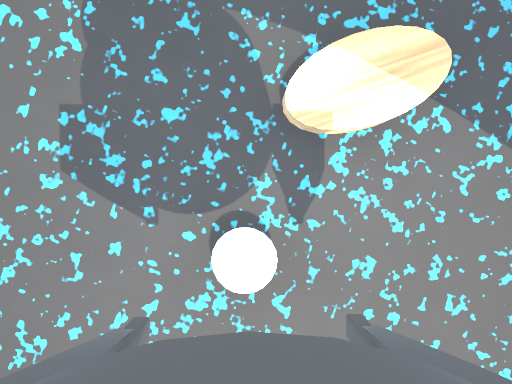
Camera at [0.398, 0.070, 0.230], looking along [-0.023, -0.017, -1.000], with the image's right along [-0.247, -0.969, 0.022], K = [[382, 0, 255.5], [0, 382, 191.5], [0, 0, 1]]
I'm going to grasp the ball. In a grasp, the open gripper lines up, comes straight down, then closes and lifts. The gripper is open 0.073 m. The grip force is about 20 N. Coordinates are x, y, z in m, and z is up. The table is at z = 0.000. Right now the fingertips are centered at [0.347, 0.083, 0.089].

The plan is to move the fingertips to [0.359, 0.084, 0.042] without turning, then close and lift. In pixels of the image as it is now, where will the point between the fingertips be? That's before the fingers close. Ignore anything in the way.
[239, 268]

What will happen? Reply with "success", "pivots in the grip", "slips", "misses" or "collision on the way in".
misses
